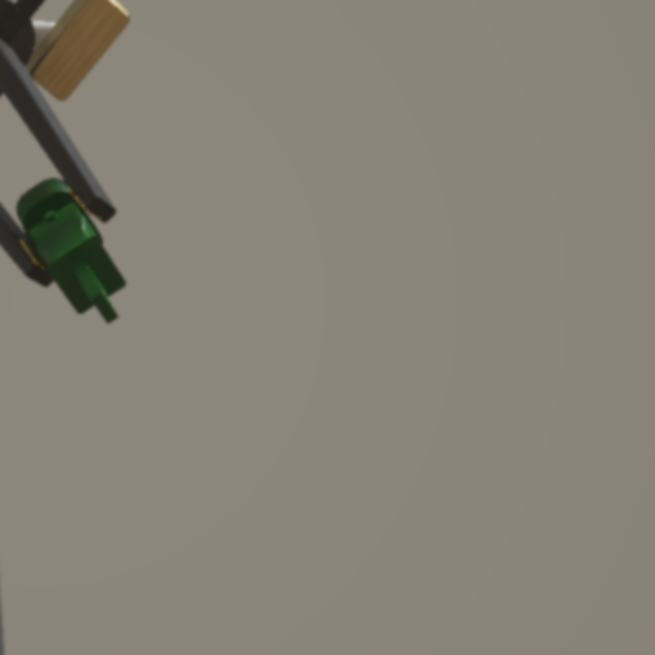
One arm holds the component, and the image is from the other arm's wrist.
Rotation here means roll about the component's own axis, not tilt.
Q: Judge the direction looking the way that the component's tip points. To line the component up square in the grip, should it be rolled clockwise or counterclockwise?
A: clockwise
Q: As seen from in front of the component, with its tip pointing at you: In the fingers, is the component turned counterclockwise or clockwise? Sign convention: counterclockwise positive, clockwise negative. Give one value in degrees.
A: -16.7
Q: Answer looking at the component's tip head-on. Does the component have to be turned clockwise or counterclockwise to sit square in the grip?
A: counterclockwise
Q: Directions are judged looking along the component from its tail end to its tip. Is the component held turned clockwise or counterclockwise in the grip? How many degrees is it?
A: 16.7° counterclockwise
